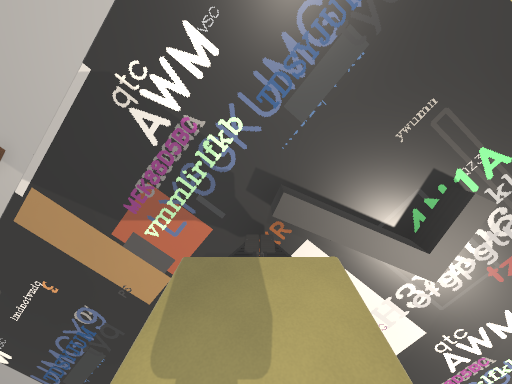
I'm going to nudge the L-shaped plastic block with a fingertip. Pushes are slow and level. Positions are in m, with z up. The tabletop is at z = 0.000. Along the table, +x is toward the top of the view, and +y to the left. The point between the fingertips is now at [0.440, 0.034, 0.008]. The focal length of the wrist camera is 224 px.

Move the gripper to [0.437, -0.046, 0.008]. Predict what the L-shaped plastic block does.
It slides along with almost no turn.
